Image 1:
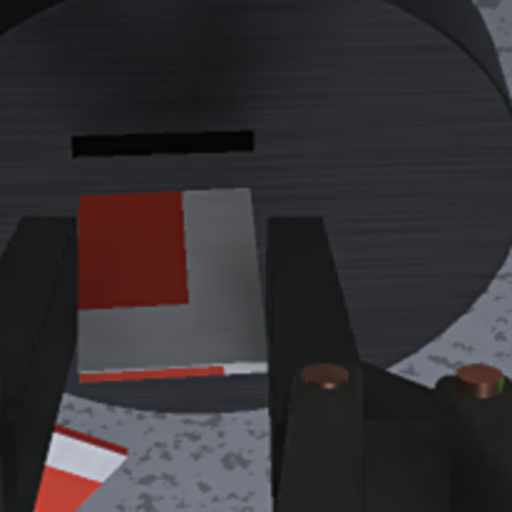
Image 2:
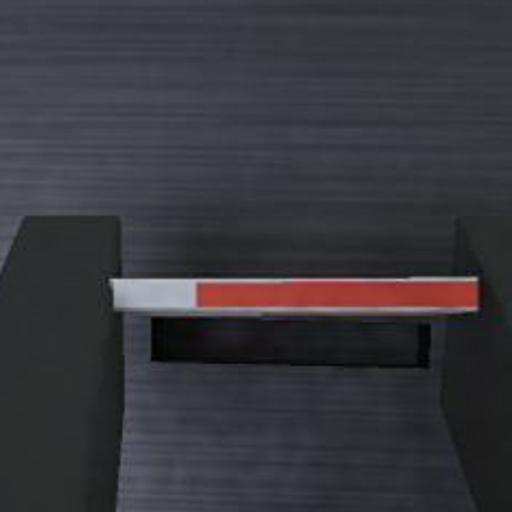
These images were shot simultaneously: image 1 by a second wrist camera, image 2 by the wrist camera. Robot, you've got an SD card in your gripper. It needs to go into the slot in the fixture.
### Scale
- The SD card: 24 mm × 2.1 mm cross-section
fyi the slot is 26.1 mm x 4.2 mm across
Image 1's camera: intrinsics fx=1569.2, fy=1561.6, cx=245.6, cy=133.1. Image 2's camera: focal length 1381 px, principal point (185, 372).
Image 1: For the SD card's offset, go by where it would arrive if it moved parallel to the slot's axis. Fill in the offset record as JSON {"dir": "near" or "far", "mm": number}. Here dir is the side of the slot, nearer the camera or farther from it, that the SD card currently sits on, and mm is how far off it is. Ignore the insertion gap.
{"dir": "far", "mm": 3.5}
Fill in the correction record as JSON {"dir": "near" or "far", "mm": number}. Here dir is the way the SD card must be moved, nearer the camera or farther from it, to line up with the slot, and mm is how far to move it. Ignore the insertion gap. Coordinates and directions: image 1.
{"dir": "near", "mm": 3.5}
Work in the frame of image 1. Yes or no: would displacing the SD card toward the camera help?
Yes
